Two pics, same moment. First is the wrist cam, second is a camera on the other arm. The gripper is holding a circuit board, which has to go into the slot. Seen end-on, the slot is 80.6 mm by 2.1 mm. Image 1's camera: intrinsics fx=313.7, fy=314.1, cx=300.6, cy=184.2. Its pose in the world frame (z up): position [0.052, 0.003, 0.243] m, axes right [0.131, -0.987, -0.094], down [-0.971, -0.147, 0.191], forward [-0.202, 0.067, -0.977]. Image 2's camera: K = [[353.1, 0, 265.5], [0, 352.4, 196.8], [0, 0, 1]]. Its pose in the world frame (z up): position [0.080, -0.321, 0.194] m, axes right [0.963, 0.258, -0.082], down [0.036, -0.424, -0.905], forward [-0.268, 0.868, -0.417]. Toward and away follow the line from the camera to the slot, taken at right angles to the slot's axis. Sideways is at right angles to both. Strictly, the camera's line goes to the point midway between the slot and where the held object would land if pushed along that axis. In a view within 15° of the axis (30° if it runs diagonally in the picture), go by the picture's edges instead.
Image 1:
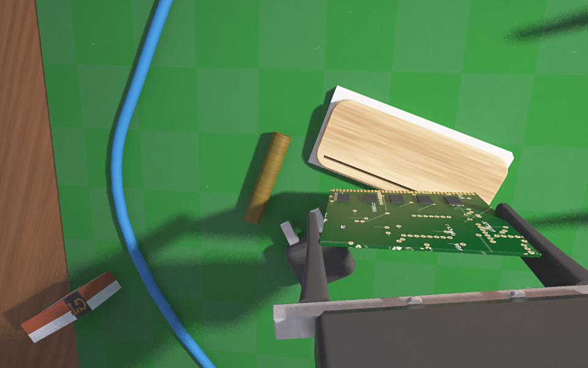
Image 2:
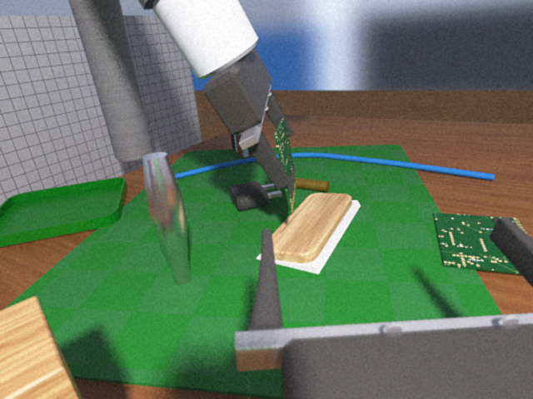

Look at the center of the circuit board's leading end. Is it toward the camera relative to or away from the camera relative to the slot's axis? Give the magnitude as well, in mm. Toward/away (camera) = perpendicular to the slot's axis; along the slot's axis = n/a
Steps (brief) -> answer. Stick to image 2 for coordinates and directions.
Image 2: leading end at (293, 196), slot at (299, 212)
Image 1: leading end at (400, 192), slot at (382, 179)
Let g be the gap along the axis, d the offset away from image 2's camera, and s the offset to the right in image 2
s ≈ -2.8 mm
In image 2 it looks 14.5 mm out along the axis: 0.91 g + 0.42 d = 14.5
In image 1 it looks 6.2 mm across the axis (right is positive): -0.95 d + 0.32 s = 6.2
Solving: g = 19.4 mm, d = -7.5 mm
Answer: toward, 7.5 mm
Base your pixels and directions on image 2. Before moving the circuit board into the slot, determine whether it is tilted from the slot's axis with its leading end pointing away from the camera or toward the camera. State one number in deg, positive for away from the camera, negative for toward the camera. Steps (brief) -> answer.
If it were straight, the circuit board would be seen about 68° from end-on
It's seen about 69° from end-on
Its rear end leans 69 - 68 = 1° away from the camera, so its leading end points toward the camera
Answer: -1
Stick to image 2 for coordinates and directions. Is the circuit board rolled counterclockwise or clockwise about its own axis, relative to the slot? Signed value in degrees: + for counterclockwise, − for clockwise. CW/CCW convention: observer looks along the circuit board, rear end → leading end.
21
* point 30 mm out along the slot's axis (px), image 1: (389, 194)
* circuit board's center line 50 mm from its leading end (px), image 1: (417, 231)
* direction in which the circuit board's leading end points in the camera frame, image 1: [0.15, -0.32, 0.94]
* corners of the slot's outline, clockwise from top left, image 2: (313, 195), (315, 195), (282, 232), (279, 232)
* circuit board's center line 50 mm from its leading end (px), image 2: (283, 141)
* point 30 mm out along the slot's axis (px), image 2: (294, 181)
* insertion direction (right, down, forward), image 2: [0.17, 0.91, 0.37]
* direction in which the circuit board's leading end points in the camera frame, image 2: [0.20, 0.92, 0.34]
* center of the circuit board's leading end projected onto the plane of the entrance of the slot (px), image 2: (296, 215)
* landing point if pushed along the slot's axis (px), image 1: (395, 182)
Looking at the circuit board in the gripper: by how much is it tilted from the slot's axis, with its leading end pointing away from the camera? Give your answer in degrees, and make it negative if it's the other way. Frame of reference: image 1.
-1
